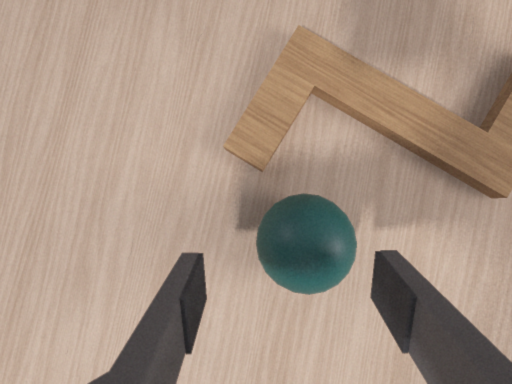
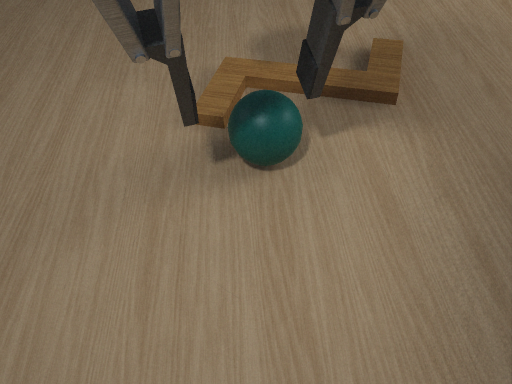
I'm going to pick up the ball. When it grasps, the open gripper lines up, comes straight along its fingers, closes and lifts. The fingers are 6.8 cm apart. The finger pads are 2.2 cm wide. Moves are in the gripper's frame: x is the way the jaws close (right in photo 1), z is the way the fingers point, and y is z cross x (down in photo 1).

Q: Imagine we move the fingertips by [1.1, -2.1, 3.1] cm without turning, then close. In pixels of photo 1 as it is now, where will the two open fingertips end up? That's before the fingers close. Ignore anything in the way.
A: [236, 202] and [375, 199]

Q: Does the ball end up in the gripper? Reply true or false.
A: false

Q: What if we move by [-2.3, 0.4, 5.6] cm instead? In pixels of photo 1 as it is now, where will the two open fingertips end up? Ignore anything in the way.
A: [184, 229] and [298, 227]

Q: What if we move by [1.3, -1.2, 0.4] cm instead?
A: [237, 243] and [404, 241]

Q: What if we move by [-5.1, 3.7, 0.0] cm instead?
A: [97, 348] and [248, 348]

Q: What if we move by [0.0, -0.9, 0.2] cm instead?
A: [204, 253] and [372, 251]

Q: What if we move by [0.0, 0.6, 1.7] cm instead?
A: [213, 266] and [357, 264]

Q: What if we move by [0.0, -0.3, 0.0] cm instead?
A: [204, 269] and [372, 268]

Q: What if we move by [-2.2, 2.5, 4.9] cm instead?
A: [187, 267] and [301, 266]

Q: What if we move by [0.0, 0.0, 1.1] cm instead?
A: [209, 262] and [363, 260]
